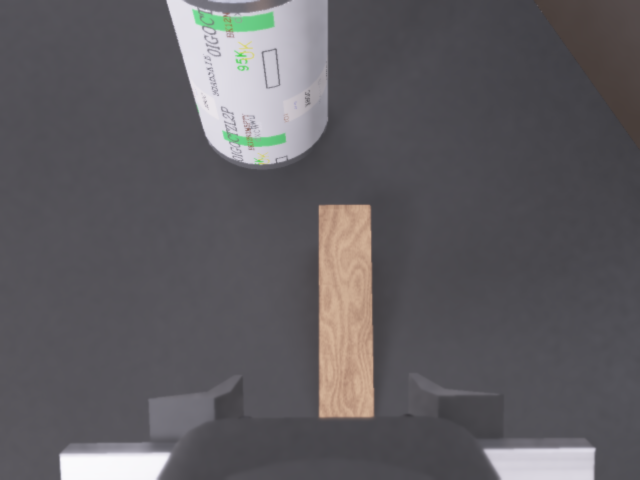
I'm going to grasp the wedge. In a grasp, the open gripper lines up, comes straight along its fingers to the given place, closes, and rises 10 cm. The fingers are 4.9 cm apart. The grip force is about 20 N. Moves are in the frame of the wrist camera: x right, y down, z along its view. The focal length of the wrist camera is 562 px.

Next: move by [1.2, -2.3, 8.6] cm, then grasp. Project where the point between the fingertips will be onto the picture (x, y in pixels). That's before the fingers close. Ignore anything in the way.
[350, 294]

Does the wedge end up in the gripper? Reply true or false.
false

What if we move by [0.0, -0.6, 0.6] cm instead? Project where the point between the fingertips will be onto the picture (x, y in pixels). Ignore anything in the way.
[325, 375]

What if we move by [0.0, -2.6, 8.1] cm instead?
[324, 289]
